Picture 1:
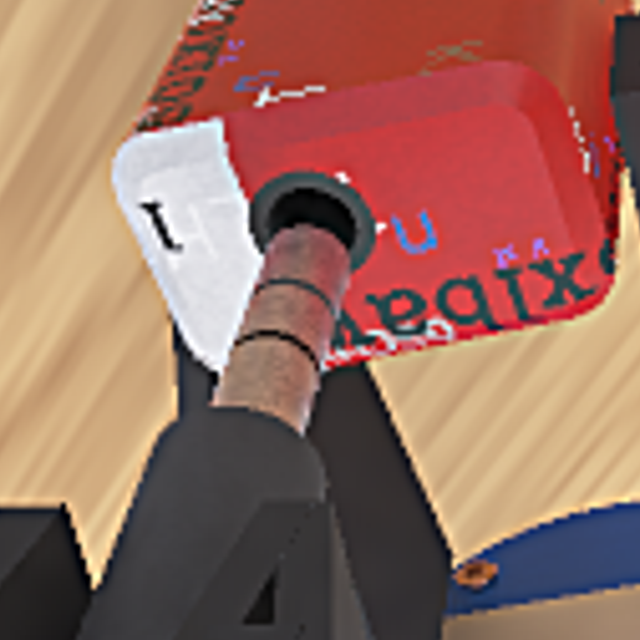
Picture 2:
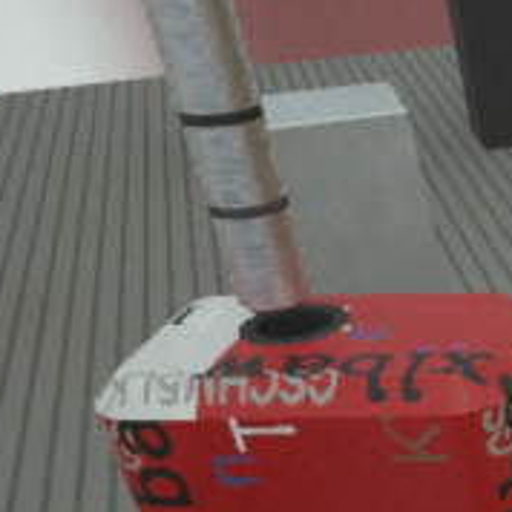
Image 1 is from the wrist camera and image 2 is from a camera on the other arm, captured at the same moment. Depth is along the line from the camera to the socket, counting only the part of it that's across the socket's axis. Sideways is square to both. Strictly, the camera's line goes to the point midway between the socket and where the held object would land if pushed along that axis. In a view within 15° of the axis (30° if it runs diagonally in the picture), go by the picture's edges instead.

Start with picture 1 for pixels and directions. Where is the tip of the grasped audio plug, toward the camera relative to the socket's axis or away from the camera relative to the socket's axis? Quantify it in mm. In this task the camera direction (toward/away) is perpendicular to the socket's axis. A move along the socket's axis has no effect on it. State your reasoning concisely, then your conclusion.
Picture 1: tip at [310, 256], socket at [312, 226]
Picture 2: tip at [279, 306], socket at [294, 323]
Let g be the gap along the axis, d the offset away from picture 1's camera, and s the offset to the right in picture 1
s ≈ 0.6 mm
In picture 1 it looks 2.3 mm out along the axis: 0.5 g + 0.87 d = 2.3
In picture 2 it looks 1.7 mm out along the axis: 0.93 g - 0.18 d - 0.31 s = 1.7
Solving: g = 2.3 mm, d = 1.3 mm
So: away, 1.3 mm
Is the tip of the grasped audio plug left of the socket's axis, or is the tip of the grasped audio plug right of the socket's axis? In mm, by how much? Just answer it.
right, 0.6 mm
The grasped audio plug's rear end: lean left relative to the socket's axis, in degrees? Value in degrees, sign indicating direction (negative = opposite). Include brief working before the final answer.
Tip at [310, 256]
30 mm back along its center line: [238, 476]
If it were straight, that would be at [238, 476]
The difference has a component of 0.0 px left
At about 16.01 px/mm, that's 0.0 / 16.01 = 0.0 mm
Its rear end leans asin(0.0 / 30) = 0° that way
So: 0
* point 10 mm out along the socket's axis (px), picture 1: [291, 289]
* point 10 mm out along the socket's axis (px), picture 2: [263, 217]
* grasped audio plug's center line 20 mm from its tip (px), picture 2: [209, 72]
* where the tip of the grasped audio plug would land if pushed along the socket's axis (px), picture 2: [286, 329]
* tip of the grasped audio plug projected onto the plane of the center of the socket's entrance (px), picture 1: [315, 242]
